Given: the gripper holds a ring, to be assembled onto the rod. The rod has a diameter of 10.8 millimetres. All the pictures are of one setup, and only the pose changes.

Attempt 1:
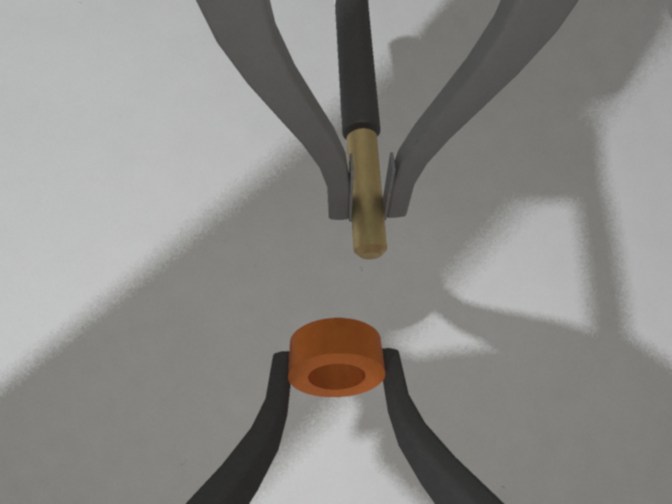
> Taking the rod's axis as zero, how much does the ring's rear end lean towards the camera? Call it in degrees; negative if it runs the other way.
23.3
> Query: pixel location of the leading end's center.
(335, 342)
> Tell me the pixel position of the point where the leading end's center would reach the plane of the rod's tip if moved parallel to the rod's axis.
(331, 257)

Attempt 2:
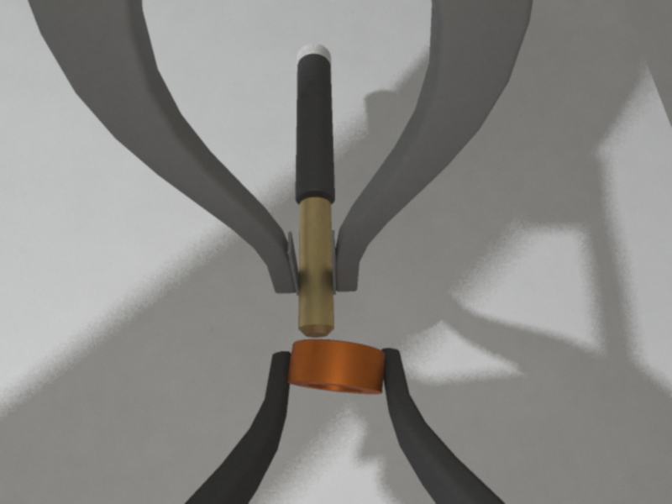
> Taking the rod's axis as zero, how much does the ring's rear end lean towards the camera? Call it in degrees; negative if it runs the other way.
-0.7
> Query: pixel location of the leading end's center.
(338, 348)
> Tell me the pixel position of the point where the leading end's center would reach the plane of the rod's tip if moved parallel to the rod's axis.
(338, 334)

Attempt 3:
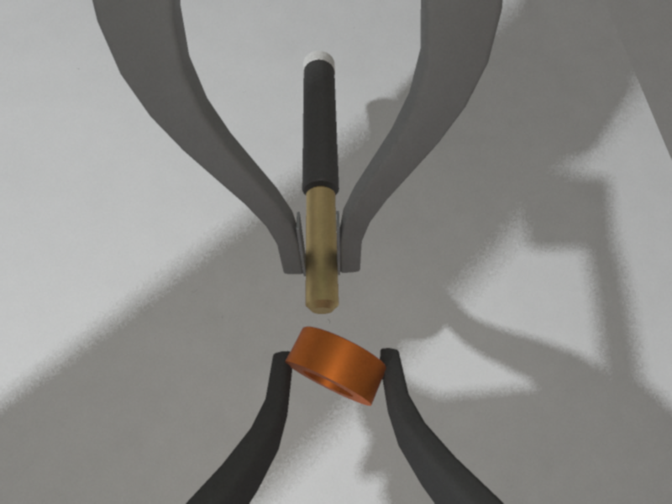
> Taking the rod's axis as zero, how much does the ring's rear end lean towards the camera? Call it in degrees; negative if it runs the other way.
-1.1
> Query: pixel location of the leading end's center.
(343, 348)
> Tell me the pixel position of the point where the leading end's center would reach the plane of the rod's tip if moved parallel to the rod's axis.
(342, 304)
